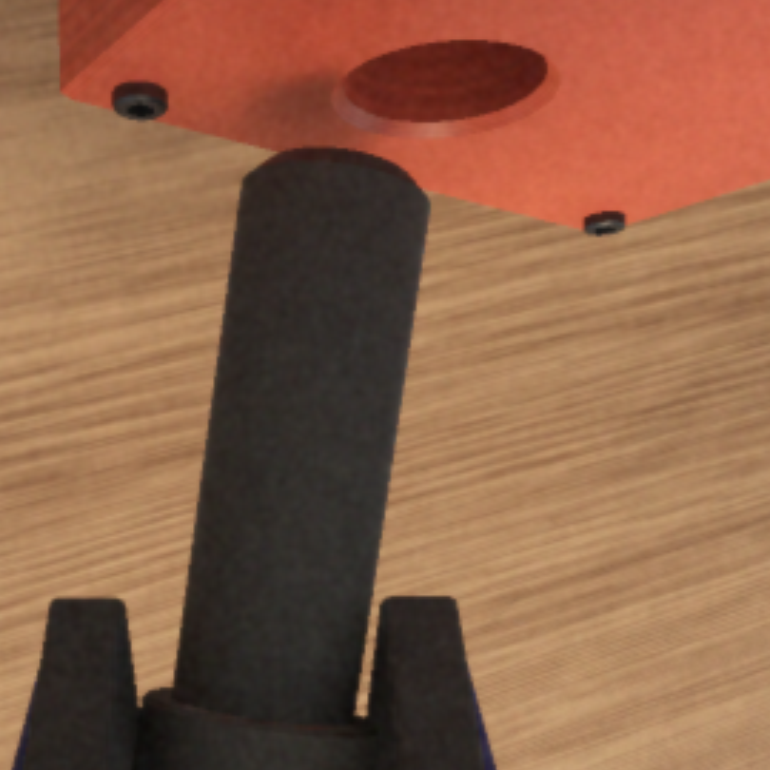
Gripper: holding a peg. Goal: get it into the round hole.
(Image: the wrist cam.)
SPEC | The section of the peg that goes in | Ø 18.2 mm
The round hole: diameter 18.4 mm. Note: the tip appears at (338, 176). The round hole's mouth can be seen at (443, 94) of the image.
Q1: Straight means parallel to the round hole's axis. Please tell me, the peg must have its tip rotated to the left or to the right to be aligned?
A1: To the left.

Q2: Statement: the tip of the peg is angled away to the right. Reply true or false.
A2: true

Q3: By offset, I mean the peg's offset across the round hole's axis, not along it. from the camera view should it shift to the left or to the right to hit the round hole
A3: to the right

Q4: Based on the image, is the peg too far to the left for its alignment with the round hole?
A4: Yes

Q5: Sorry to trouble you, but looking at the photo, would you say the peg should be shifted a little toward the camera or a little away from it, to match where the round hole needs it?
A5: toward

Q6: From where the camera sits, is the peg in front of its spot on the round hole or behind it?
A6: behind
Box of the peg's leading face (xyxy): [264, 146, 412, 202]
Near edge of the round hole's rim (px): (449, 47)

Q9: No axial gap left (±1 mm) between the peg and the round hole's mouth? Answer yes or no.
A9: No
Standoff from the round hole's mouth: 6.4 mm
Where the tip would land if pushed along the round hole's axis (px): (338, 107)
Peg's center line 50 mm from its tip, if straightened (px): (336, 699)
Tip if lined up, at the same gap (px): (443, 165)
